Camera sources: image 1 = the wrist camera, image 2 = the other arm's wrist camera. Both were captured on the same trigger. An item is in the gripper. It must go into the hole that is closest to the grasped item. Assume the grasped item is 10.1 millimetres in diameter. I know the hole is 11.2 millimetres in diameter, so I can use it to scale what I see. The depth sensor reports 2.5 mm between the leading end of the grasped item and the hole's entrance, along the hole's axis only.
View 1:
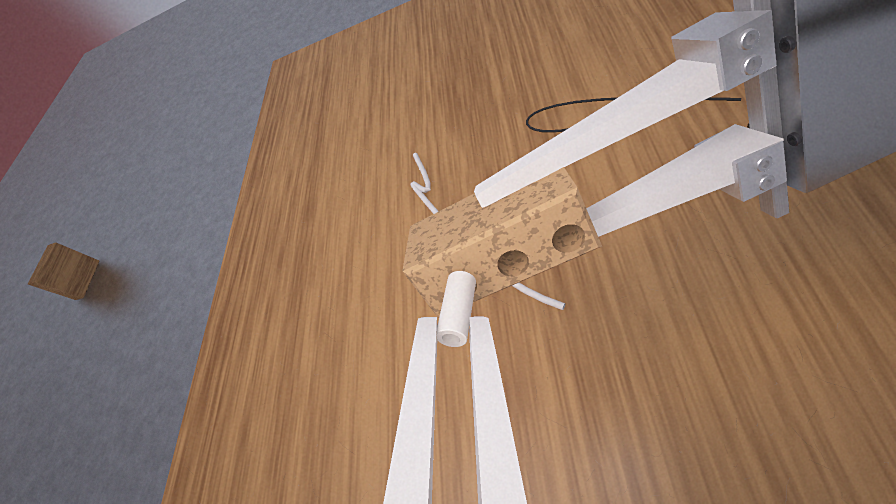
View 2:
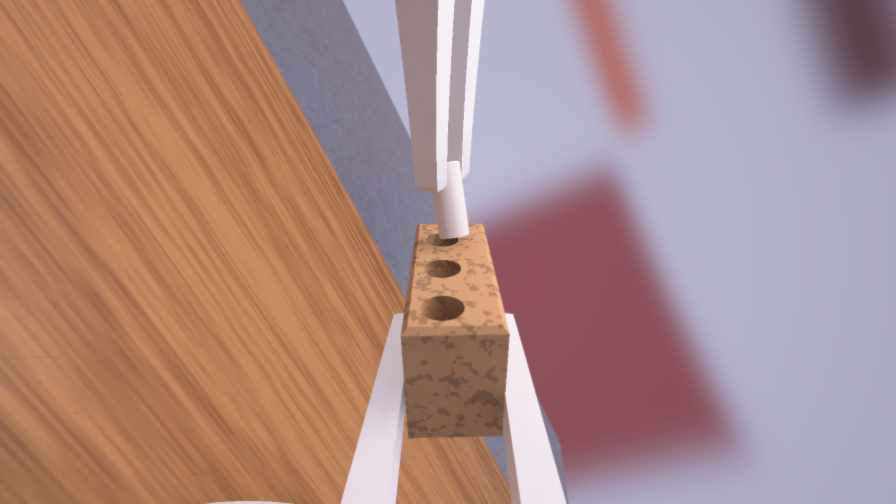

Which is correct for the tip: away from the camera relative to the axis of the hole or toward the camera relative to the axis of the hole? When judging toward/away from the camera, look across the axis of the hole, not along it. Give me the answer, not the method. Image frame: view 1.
Toward

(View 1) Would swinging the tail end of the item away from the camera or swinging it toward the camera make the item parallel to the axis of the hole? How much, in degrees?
13.9° toward

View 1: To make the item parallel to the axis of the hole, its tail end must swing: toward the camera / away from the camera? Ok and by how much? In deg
13.9° toward

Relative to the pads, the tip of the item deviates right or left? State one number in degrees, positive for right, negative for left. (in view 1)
+9.5

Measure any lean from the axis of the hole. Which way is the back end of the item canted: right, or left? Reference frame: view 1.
It's canted left.

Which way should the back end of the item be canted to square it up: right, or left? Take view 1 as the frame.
It should be canted right.

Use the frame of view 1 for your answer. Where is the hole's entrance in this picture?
[461, 286]

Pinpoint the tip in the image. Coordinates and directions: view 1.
[461, 280]

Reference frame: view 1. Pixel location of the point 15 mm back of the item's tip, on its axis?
[455, 315]

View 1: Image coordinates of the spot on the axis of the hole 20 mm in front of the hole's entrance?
[463, 324]

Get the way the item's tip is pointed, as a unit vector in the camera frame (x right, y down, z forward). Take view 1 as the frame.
[0.16, -0.72, 0.68]

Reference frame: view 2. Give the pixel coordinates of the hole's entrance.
[442, 239]

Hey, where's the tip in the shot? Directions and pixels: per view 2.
[454, 235]

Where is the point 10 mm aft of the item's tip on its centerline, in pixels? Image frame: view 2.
[450, 206]

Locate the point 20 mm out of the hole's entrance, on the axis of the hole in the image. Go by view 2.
[441, 183]

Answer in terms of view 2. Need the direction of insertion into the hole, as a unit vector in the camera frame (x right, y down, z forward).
[0.00, 0.90, 0.44]

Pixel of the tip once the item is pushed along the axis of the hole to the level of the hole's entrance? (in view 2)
[454, 242]

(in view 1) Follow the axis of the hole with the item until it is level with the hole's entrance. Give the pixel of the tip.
[461, 276]

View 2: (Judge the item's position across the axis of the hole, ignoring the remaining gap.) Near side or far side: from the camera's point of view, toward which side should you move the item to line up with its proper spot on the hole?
Far side

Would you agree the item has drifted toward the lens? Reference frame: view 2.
Yes
